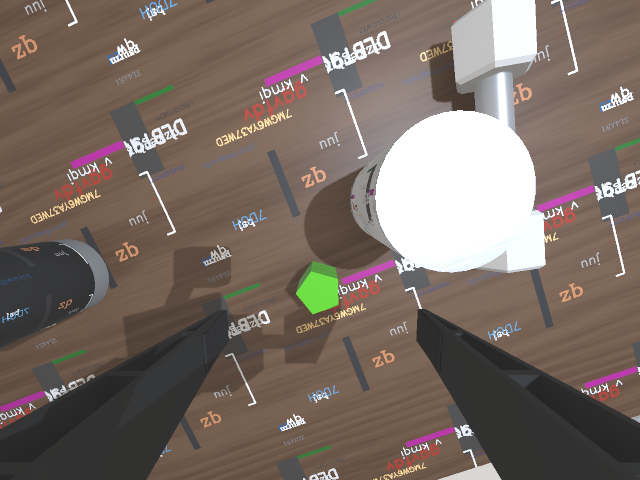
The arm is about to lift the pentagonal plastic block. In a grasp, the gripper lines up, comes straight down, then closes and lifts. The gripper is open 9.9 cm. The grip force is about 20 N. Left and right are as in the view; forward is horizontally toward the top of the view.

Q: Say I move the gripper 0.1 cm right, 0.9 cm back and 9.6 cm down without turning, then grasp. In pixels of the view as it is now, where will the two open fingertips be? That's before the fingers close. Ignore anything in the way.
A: [268, 284] and [377, 284]

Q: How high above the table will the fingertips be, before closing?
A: 0.9 cm

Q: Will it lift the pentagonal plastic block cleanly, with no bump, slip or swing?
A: Yes.
